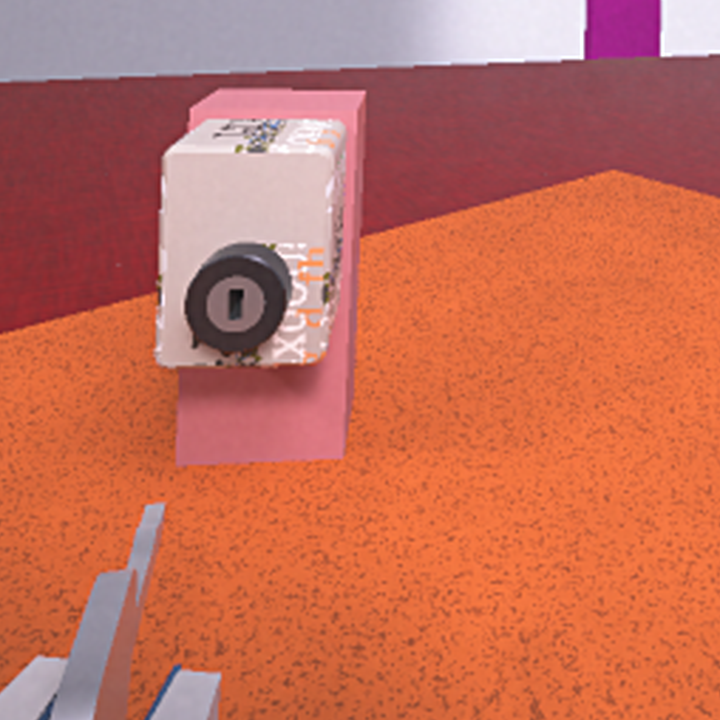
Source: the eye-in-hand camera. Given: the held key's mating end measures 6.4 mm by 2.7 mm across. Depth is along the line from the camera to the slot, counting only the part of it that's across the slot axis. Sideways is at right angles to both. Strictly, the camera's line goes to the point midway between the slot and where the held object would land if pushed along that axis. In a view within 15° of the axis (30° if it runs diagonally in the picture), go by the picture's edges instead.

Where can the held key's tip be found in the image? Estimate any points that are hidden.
[155, 510]
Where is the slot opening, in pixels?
[235, 304]
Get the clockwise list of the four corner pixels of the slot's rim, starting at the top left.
[228, 289], [243, 289], [242, 319], [227, 319]
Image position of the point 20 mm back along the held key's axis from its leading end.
[128, 607]
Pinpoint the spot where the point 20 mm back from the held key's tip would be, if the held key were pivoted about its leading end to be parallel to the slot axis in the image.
[103, 615]
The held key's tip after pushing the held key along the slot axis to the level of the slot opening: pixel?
[242, 333]
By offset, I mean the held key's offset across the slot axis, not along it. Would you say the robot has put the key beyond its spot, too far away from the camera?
Yes
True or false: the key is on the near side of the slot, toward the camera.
False
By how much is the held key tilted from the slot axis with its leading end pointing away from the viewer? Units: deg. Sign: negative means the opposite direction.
5
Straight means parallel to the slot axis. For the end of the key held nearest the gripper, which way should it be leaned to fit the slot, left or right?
left
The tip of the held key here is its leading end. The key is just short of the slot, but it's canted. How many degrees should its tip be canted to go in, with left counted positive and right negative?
-7°
